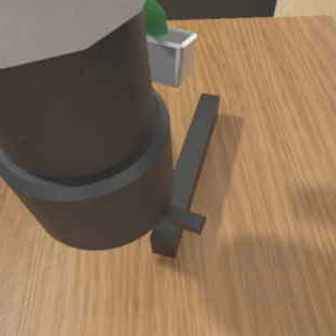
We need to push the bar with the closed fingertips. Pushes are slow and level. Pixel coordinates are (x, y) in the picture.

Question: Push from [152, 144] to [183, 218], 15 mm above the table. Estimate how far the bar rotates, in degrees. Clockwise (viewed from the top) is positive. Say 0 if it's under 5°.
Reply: -15
